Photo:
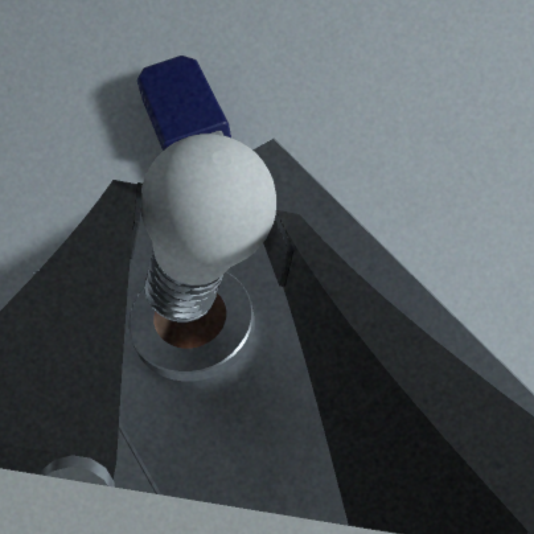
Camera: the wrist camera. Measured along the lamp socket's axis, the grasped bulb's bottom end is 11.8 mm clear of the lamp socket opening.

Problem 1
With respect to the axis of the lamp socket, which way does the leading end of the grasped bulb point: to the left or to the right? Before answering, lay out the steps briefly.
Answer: Leading end at (178, 291)
30 mm back along its center line: (203, 215)
If it were straight, that would be at (154, 211)
The difference has a component of 45.8 px to the right
At about 4.85 px/mm, that's 45.8 / 4.85 = 9.4 mm
Its rear end leans asin(9.4 / 30) = 18° that way, so its leading end points to the left
So: Left
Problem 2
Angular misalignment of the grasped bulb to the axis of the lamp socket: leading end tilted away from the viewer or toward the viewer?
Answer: Away
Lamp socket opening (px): (190, 315)
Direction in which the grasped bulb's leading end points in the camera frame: [-0.16, 0.64, 0.75]
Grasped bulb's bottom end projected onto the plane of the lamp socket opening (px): (187, 318)
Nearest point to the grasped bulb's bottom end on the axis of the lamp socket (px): (182, 288)
